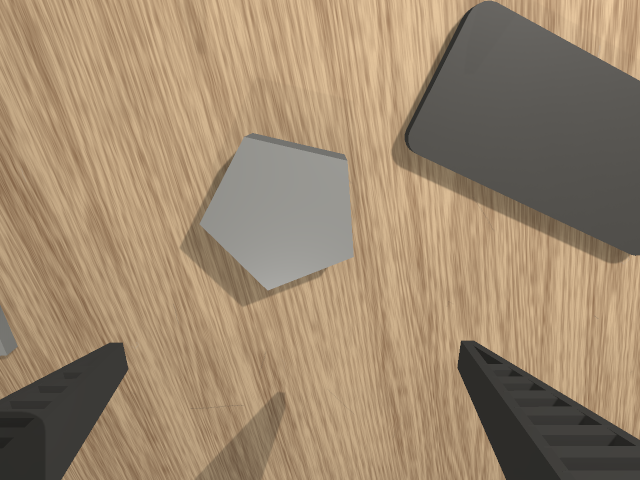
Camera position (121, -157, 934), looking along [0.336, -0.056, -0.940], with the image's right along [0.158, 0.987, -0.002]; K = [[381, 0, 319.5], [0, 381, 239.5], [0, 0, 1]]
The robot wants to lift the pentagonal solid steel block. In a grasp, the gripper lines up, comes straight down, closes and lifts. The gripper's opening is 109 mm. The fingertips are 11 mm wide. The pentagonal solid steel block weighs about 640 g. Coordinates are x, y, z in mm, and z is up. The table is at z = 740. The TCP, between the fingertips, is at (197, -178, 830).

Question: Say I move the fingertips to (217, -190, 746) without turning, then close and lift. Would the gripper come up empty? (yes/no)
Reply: yes

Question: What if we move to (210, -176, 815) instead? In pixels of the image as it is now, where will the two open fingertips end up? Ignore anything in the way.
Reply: (162, 360) and (453, 358)

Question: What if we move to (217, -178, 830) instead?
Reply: (144, 403) and (461, 402)
